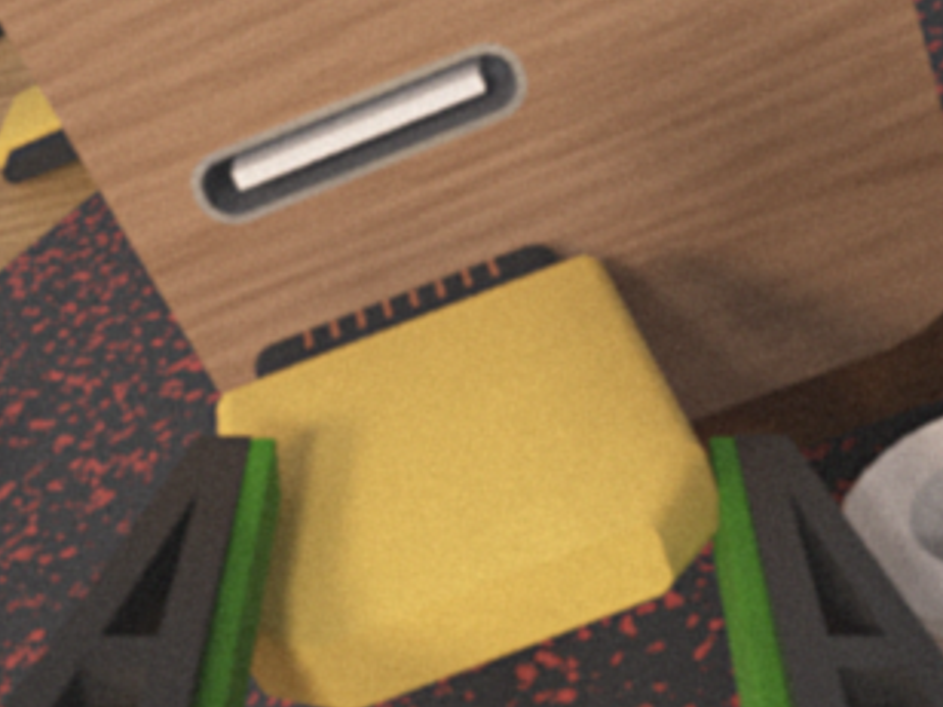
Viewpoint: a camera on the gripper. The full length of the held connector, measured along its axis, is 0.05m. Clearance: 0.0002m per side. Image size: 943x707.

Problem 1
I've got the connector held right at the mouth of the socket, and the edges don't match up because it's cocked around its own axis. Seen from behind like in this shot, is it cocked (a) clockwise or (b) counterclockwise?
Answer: a
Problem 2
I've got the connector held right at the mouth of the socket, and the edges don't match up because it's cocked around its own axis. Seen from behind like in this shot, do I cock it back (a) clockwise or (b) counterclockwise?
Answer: b
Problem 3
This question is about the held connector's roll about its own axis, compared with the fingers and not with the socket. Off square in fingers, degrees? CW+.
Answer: -19°
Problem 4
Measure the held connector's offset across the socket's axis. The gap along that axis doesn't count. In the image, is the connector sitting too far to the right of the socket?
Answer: Yes
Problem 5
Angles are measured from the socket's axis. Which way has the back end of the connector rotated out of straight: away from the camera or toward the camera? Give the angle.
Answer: Toward the camera, 3°
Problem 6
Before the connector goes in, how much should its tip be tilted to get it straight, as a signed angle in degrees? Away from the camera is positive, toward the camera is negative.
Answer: -3°
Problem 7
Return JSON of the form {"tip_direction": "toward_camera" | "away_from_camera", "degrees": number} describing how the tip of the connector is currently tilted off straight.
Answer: {"tip_direction": "away_from_camera", "degrees": 3}
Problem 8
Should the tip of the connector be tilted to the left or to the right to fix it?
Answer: The tip should be tilted to the right.
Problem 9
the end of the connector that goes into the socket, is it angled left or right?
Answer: left
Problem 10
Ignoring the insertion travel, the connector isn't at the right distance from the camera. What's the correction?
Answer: Bring it closer to the camera.
